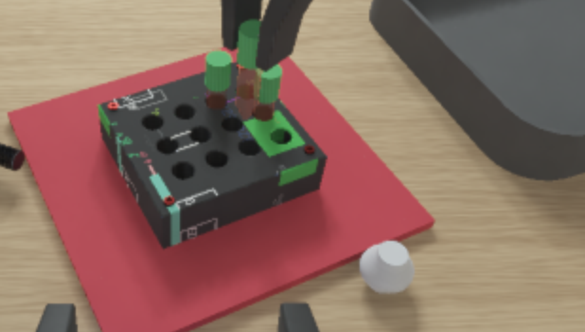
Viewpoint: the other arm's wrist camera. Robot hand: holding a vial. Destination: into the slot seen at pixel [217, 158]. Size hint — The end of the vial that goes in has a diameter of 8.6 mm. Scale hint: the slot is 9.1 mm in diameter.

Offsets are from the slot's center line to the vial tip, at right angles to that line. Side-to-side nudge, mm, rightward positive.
-9.8 mm
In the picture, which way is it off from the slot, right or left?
right
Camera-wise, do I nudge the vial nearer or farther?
nearer
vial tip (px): (245, 118)
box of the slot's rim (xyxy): [205, 150, 228, 166]
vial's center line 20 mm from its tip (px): (249, 79)
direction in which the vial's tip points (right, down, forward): [-0.01, 0.65, 0.76]
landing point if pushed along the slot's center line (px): (242, 147)
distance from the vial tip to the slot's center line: 12.1 mm
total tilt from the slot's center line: 0°
